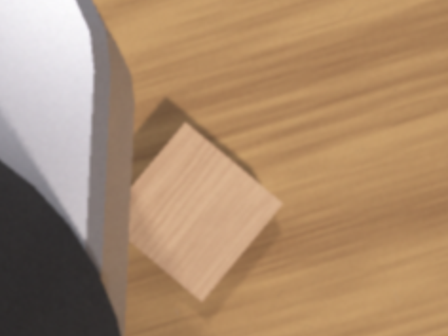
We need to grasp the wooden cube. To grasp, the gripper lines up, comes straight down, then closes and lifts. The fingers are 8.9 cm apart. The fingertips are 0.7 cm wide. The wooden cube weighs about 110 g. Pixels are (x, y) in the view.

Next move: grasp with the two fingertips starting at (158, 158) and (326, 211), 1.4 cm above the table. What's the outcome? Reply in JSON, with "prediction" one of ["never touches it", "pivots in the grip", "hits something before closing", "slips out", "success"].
{"prediction": "hits something before closing"}
